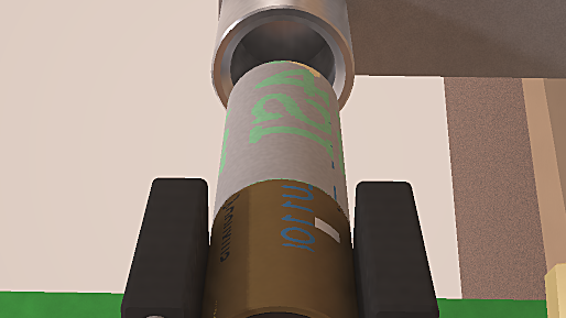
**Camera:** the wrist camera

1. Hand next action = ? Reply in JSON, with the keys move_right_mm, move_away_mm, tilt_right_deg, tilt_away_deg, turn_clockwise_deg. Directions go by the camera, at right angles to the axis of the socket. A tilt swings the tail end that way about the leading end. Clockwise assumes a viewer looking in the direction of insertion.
{"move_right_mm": -0.1, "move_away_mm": 0.0, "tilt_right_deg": 0, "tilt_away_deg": 0, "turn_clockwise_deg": 0}
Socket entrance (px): [282, 74]
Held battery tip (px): [283, 111]
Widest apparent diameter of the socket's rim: 106 px
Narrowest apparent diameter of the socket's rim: 97 px
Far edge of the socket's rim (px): [282, 121]
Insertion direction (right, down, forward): [0.01, -0.47, 0.88]
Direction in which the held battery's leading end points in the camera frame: [0.01, -0.47, 0.88]
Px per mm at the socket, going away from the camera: 5.2
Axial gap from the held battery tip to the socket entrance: 15.1 mm
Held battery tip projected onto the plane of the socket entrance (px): [283, 74]
